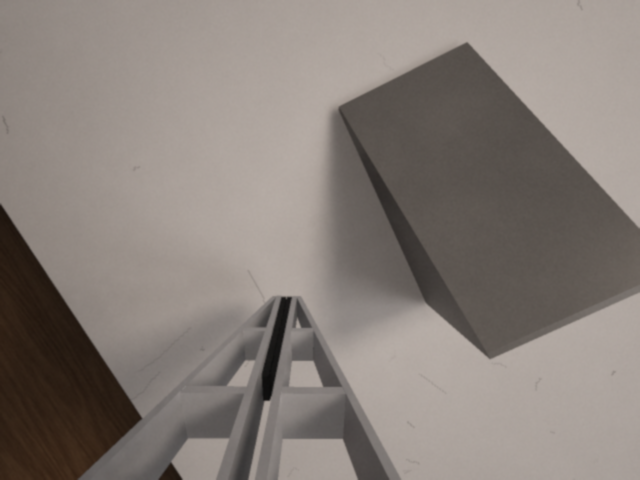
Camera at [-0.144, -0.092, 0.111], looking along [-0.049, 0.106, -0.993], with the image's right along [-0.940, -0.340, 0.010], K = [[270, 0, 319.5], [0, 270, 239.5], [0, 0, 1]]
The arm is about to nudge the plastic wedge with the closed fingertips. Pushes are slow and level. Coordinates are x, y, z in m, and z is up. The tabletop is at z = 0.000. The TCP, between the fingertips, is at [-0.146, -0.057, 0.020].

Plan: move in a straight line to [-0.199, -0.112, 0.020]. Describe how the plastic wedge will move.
It slides along with almost no turn.

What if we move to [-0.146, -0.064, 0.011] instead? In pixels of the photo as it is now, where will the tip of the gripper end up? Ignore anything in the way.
[296, 279]

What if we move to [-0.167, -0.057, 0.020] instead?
[343, 325]

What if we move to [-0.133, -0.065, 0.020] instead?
[260, 271]

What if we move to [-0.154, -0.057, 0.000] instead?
[309, 294]

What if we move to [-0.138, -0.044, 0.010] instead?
[260, 318]
